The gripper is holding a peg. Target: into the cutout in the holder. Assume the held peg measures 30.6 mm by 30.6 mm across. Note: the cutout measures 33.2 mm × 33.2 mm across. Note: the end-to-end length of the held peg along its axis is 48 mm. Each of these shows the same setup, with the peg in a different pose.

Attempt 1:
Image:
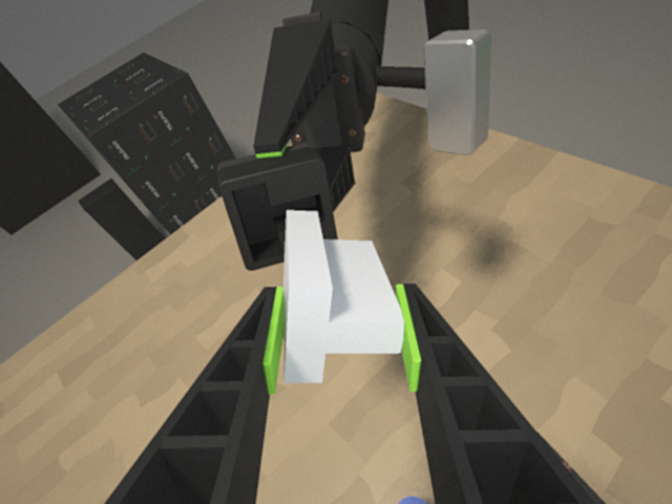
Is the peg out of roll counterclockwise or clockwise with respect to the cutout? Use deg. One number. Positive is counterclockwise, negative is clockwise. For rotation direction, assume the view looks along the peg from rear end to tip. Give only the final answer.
-15

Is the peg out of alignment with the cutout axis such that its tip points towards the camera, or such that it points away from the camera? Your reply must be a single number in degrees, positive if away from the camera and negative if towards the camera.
5

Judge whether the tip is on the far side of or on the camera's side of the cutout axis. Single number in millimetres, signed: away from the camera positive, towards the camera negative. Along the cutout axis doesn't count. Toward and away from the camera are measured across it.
5
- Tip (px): x=328, y=252

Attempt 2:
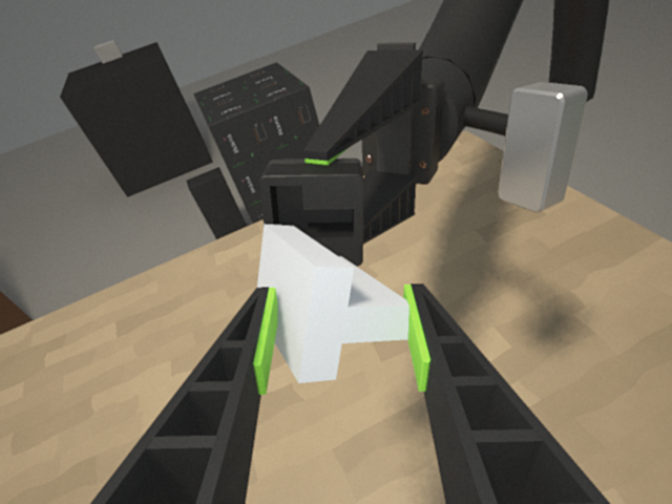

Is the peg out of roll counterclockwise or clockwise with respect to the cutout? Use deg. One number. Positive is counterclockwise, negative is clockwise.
-13

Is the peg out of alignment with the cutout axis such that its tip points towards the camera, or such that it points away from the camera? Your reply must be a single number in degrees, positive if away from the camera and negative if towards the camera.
15

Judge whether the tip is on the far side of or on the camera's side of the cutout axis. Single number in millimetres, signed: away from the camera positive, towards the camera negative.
5
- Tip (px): x=301, y=269

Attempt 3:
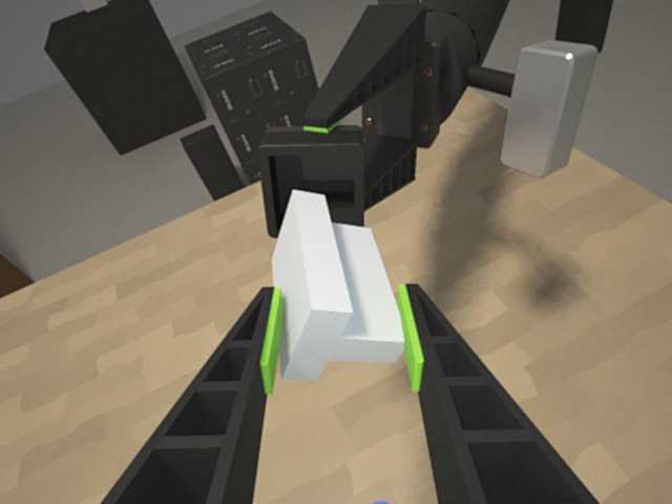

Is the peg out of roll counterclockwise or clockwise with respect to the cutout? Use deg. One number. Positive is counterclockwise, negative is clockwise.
-19

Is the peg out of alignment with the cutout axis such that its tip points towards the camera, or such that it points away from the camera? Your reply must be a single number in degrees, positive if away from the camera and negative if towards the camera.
-9
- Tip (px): x=325, y=233
